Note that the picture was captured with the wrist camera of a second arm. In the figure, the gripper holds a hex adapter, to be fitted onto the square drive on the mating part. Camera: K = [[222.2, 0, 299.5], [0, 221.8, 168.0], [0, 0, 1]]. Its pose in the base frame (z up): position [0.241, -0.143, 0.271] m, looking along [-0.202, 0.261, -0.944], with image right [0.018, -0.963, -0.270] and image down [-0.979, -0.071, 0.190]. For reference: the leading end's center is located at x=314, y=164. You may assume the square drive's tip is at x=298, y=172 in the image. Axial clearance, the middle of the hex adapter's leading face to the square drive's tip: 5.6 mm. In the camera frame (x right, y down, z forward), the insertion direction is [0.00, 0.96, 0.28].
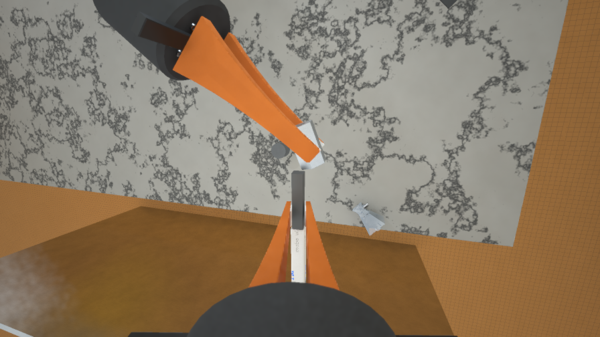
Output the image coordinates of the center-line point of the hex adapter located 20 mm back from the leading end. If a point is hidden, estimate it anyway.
x=305, y=141
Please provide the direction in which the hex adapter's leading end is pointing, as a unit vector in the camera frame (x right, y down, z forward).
[0.35, 0.89, 0.28]
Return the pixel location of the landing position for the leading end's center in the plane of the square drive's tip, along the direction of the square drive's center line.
x=313, y=170
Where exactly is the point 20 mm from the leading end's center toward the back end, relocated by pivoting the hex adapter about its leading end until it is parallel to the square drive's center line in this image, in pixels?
x=314, y=139
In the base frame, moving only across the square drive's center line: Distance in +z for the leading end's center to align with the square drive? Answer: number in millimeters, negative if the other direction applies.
+7.7
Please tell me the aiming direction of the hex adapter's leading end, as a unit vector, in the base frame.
[-0.92, -0.33, -0.19]
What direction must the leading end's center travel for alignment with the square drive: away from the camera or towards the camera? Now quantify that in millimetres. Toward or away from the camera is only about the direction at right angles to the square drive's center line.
Hard to tell from this view: somewhere between 8.0 mm towards and 4.0 mm away. A closer look or another angle would help.
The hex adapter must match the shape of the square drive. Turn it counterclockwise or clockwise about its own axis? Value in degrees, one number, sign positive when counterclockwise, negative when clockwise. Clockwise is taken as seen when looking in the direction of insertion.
0
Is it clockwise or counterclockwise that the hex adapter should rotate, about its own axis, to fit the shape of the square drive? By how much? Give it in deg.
0°
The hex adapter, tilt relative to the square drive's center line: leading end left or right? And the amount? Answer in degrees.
20° right
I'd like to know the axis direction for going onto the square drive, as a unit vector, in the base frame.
[-1.00, 0.00, -0.08]
